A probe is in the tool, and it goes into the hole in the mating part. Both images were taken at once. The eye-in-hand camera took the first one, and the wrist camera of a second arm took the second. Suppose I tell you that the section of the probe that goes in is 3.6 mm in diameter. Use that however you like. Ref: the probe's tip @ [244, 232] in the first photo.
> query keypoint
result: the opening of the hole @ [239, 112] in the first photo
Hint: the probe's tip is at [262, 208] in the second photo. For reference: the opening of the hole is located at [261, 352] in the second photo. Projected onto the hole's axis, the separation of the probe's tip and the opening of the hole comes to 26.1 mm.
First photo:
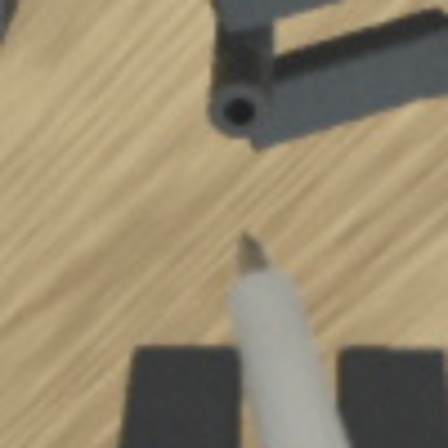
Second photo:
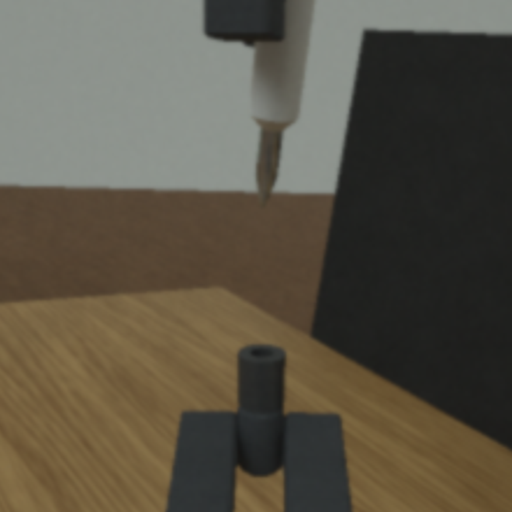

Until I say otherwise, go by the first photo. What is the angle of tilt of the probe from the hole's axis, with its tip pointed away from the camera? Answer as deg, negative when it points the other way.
9
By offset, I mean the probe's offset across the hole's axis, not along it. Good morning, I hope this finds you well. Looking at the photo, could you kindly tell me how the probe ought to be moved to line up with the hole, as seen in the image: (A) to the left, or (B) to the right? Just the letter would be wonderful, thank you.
A
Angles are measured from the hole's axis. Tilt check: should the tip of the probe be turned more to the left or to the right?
right
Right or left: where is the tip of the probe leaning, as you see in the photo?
left
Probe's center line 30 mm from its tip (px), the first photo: [286, 386]
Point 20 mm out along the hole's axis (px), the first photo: [233, 201]
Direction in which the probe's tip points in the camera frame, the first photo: [-0.18, -0.48, 0.86]
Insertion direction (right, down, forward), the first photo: [-0.01, -0.60, 0.80]
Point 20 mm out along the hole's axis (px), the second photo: [263, 242]
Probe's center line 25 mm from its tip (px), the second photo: [282, 41]
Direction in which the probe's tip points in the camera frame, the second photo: [-0.11, 0.83, 0.54]
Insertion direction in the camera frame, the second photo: [-0.01, 0.93, 0.37]
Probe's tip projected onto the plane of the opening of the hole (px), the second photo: [260, 355]
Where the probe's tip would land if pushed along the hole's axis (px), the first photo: [250, 112]
